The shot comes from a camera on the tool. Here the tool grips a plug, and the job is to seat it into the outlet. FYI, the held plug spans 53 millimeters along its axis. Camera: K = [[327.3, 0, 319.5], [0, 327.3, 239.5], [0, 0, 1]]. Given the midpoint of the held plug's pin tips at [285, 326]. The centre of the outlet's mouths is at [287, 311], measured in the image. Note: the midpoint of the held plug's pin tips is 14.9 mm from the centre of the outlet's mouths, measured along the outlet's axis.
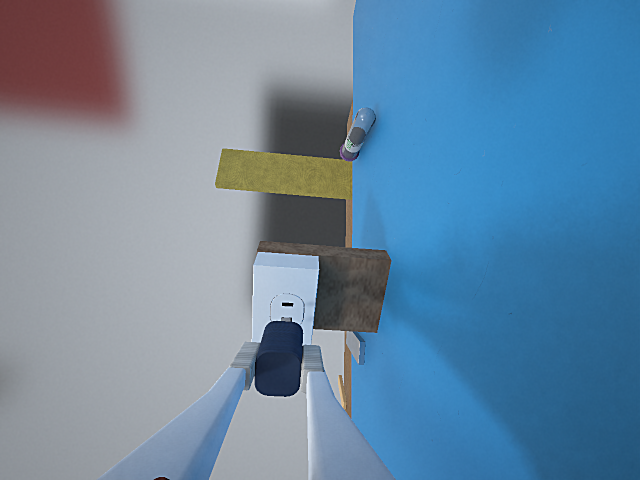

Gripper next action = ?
Tilt the plug's back end 9° further from the camera, pivoting on its tip. Move the plug 1.9 mm nearer to the camera. Then guide it straight in.

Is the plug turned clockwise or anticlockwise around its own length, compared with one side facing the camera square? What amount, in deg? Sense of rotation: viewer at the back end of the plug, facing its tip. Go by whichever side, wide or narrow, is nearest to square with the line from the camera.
Anticlockwise, 5°
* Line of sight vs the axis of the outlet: 35°
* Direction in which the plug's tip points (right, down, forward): [-0.02, -0.22, 0.98]
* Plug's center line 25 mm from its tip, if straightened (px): [282, 352]
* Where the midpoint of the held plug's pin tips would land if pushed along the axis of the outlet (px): [286, 314]
